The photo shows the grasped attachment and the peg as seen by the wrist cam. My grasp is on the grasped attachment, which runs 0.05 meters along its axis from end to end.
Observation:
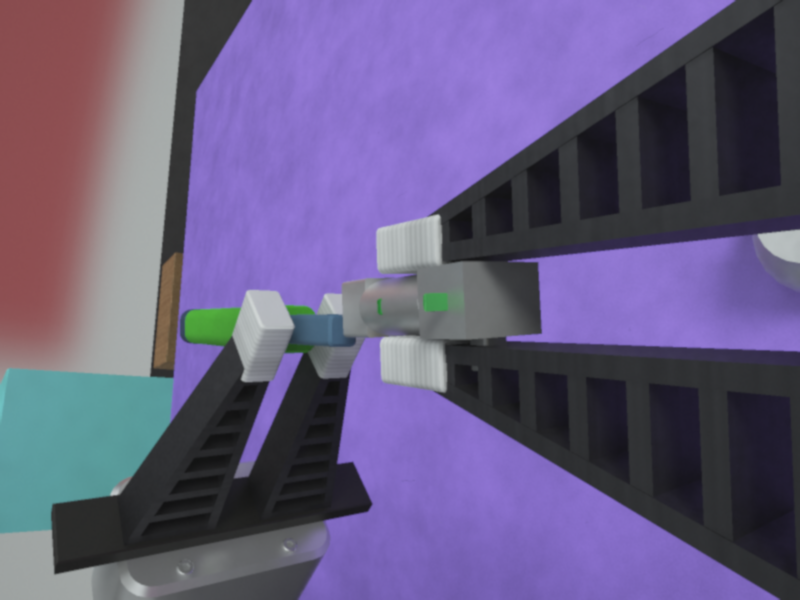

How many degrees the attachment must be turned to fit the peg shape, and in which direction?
3° clockwise

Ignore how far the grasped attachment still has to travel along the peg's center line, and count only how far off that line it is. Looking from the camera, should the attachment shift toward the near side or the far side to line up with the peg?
Near side

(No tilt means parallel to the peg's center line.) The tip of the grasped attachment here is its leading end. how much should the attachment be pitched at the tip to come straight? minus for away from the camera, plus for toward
+6°

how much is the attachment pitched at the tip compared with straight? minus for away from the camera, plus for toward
-6°

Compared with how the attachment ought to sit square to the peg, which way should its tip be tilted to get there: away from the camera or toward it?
Toward it

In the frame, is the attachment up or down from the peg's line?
It's up from the line in the frame.

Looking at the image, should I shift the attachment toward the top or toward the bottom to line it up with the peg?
Shift it toward the bottom of the image.

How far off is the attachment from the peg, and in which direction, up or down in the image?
5 mm up
